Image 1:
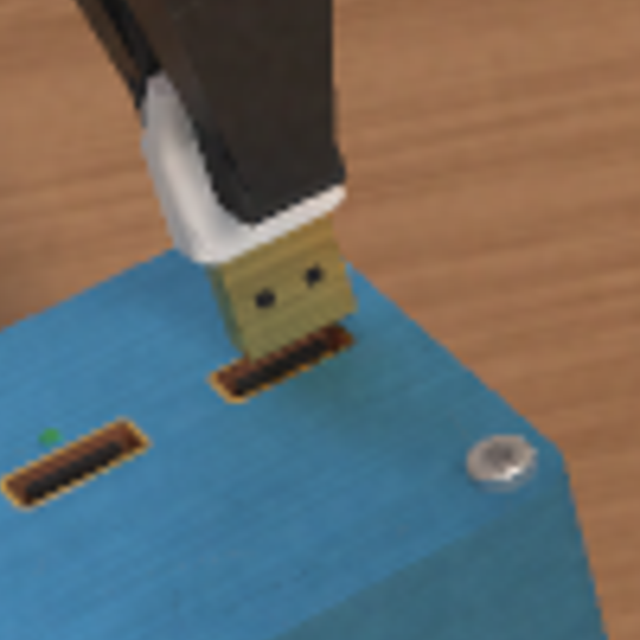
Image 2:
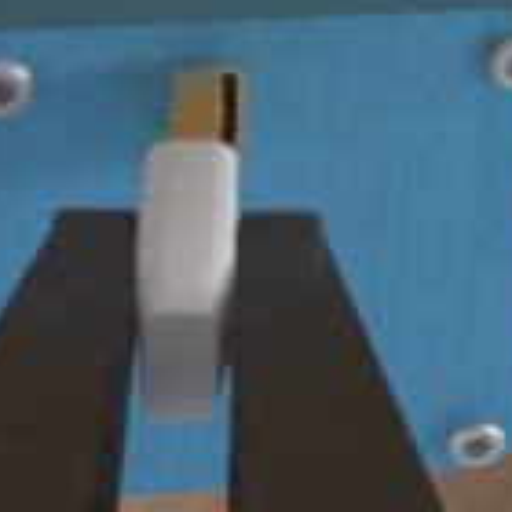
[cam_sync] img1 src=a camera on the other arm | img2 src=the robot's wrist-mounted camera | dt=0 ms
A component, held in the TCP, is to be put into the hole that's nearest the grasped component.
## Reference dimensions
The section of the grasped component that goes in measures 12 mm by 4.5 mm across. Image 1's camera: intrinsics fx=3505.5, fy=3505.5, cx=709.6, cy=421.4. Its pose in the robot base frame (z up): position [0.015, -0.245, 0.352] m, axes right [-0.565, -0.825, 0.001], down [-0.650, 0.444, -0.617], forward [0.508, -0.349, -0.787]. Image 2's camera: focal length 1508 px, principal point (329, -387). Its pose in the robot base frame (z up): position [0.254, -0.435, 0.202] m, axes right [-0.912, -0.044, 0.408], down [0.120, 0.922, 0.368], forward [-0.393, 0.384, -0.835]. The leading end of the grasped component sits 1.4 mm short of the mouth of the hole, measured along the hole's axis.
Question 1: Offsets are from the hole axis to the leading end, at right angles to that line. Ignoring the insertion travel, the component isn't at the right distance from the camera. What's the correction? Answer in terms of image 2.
Move it farther from the camera.

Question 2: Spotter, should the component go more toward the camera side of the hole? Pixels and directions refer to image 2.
No

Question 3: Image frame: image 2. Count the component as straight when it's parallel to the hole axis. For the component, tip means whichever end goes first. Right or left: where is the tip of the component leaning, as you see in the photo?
right

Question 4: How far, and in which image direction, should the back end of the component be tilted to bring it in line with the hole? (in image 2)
5° to the right

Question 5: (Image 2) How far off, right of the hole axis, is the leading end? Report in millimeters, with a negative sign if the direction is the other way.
-1
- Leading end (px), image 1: (295, 329)
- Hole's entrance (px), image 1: (281, 359)
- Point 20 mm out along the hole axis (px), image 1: (230, 188)
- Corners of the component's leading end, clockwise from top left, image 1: (231, 348), (339, 295), (359, 311), (251, 364)
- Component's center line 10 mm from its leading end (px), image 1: (267, 241)
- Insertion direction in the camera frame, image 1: [0.16, 0.78, 0.61]
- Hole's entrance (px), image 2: (210, 126)
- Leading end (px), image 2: (197, 115)
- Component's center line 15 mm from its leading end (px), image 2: (189, 233)
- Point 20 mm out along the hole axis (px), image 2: (223, 287)
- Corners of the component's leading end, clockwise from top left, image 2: (174, 65), (221, 65), (219, 164), (173, 163)
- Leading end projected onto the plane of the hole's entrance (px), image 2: (196, 105)
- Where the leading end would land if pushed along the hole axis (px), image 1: (299, 341)

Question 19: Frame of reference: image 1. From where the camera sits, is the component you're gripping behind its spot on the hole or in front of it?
Behind
